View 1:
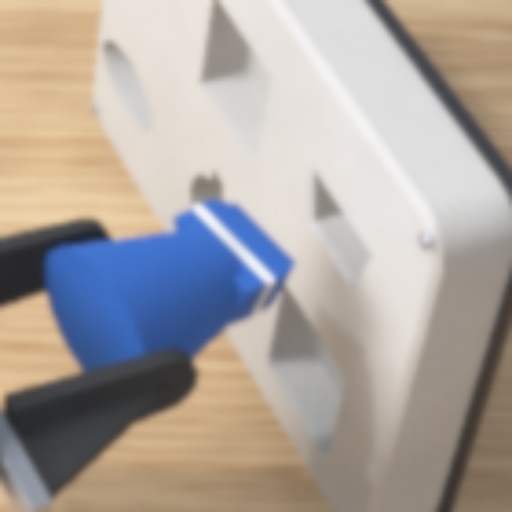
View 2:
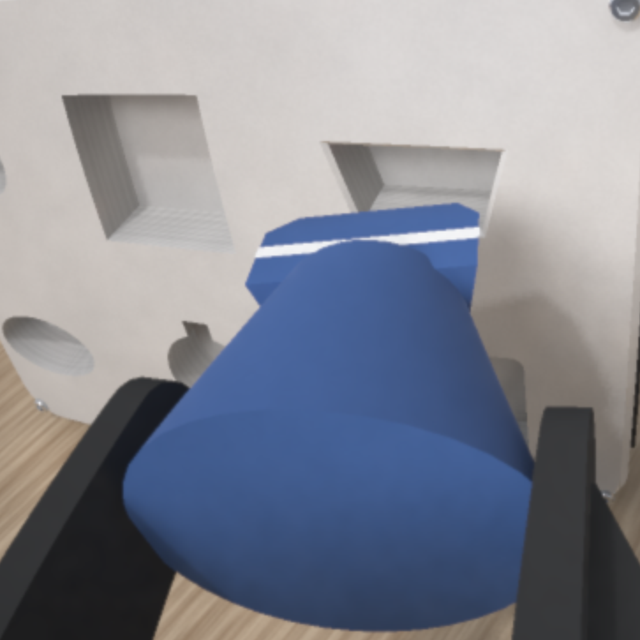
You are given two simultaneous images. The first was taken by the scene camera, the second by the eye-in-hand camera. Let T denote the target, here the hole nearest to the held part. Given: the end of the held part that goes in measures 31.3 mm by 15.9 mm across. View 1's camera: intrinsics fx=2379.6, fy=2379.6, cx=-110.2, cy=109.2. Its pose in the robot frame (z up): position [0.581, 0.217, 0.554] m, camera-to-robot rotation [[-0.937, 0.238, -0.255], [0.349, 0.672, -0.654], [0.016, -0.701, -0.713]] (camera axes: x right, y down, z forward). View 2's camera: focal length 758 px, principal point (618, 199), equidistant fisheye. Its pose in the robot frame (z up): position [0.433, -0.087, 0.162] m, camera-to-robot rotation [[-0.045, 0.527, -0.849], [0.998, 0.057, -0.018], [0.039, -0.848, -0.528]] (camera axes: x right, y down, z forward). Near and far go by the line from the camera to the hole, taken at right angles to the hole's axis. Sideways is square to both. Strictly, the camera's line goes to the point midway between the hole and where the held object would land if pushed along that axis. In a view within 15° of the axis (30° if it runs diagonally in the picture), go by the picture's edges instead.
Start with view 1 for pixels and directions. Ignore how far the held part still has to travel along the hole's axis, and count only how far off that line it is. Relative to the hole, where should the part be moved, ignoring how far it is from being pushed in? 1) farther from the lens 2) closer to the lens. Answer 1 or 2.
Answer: 1
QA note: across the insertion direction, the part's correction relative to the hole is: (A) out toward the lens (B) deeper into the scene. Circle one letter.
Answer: B
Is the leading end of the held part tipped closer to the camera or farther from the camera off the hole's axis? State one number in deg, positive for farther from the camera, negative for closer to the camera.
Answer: 6
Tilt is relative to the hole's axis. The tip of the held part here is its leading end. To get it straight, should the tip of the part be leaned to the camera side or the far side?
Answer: Lean it 6° to the camera side.
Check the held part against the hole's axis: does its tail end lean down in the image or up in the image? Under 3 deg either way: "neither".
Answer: down
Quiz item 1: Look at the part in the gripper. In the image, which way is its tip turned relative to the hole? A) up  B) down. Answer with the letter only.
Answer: A
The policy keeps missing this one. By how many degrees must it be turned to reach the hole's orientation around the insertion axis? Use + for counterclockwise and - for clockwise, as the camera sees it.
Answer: -4°
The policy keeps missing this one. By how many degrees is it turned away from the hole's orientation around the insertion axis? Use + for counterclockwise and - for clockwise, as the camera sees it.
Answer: 4°
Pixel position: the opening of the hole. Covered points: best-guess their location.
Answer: (336, 232)
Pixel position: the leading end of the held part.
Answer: (264, 249)
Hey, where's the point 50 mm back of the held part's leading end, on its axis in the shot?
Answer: (102, 325)
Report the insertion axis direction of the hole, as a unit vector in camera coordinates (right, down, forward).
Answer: [0.94, -0.24, 0.26]
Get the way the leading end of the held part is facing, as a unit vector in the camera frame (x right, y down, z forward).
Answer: [0.86, -0.36, 0.37]
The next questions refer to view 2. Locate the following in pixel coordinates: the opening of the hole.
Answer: (415, 190)
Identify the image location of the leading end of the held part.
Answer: (385, 244)
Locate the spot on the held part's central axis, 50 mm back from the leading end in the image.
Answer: (339, 527)
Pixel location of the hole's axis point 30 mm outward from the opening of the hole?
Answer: (362, 296)
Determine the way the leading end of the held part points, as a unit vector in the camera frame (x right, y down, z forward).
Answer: [-0.13, -0.53, 0.84]
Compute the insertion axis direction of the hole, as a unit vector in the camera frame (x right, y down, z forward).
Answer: [0.05, -0.53, 0.85]
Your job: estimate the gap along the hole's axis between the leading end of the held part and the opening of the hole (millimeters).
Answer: 22 mm
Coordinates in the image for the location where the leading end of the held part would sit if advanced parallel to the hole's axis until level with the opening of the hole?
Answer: (422, 170)
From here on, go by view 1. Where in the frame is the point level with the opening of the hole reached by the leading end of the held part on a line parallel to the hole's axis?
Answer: (341, 227)
